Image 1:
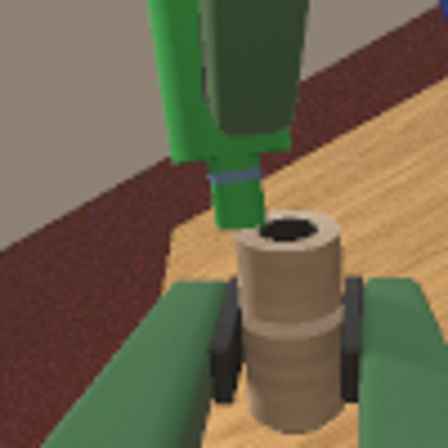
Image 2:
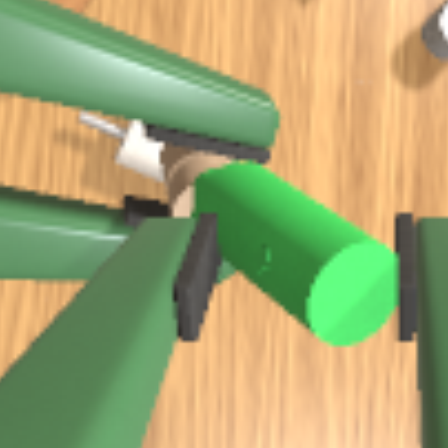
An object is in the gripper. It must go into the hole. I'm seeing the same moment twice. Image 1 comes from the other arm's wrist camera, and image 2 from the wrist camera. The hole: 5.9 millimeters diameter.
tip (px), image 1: (242, 228)
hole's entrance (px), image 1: (287, 229)
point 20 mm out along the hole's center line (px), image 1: (277, 41)
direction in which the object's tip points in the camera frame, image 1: [0.12, 0.98, 0.16]
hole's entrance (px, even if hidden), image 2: (214, 217)
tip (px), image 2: (209, 187)
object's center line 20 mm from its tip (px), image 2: (285, 243)
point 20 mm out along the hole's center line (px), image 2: (234, 287)
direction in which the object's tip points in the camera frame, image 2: [-0.59, -0.38, 0.71]
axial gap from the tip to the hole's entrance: 1 mm
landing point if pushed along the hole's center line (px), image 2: (208, 184)
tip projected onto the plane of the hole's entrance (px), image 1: (243, 237)
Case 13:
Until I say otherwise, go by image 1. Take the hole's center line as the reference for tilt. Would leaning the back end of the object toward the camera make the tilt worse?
No
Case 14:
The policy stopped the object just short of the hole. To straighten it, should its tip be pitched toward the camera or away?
Its tip should be pitched away from the camera.
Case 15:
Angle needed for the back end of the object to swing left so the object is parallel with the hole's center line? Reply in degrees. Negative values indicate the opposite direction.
-4
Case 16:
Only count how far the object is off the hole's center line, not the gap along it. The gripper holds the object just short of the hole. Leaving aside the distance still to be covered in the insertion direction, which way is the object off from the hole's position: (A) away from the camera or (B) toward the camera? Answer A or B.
B
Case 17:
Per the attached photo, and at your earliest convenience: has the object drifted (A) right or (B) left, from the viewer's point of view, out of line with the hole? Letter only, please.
B
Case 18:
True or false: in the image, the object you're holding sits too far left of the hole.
True
